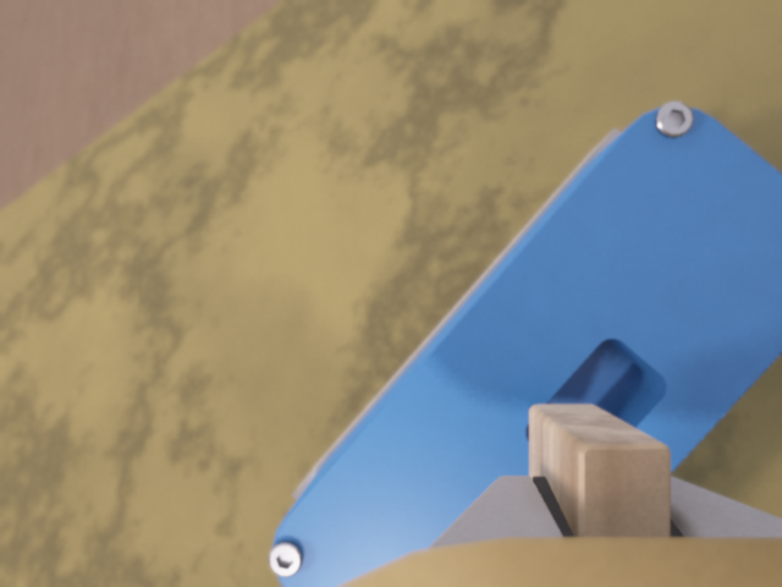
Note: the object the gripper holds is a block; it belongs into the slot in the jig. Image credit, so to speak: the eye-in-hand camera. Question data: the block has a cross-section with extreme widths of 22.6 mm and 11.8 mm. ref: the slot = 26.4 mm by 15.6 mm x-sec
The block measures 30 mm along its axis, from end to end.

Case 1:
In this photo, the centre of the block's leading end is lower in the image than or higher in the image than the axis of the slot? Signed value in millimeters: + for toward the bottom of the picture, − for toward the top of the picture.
7
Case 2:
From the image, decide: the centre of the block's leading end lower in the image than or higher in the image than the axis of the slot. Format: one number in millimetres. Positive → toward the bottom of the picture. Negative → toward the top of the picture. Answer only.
7
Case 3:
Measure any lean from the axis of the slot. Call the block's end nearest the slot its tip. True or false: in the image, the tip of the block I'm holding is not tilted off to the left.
False
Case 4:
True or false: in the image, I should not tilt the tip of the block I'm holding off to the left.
True
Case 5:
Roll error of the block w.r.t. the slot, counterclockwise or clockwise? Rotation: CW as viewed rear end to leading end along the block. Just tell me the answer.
Counterclockwise
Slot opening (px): [595, 410]
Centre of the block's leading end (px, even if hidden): [562, 470]
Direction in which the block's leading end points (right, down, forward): [-0.02, -0.01, 1.00]
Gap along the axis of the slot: 16 mm
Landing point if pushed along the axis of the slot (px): [548, 448]
